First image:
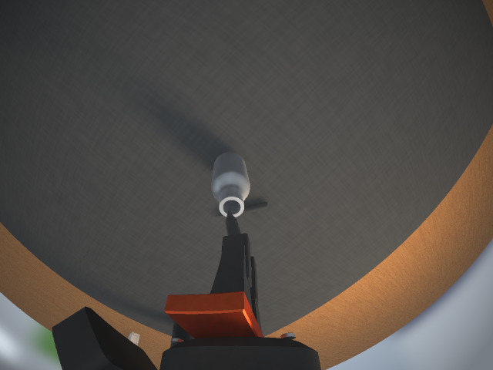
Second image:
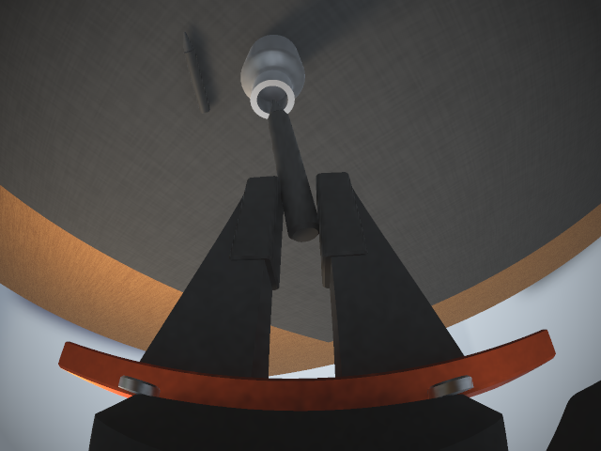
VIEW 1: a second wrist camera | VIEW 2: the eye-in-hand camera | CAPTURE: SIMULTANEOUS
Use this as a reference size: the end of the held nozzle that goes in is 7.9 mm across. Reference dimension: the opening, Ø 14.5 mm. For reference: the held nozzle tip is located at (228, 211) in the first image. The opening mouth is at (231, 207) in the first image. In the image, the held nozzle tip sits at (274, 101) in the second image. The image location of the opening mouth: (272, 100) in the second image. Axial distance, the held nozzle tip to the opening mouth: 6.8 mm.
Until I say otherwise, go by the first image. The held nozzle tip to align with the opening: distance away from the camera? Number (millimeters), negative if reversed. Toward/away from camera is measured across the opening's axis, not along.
0.5
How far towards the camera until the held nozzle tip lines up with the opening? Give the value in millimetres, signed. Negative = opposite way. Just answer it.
-0.5
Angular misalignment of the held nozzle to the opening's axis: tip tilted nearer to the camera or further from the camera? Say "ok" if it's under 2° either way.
Further
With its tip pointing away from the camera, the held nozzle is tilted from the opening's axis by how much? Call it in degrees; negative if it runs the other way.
7
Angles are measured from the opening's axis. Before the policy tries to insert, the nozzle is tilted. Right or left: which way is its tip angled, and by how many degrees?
Left, 5 degrees
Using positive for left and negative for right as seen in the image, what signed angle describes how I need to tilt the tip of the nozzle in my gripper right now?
-5°
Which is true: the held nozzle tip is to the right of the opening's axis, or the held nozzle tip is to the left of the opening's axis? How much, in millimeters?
2.4 mm left
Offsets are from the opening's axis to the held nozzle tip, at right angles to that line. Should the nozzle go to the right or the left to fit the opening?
It should go to the right.
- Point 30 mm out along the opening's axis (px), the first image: (232, 230)
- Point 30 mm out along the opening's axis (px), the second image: (272, 130)
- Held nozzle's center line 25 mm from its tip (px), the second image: (281, 132)
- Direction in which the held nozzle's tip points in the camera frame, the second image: [-0.17, -0.79, 0.58]
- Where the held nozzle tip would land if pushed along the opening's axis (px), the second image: (274, 95)
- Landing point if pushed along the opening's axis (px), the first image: (228, 207)
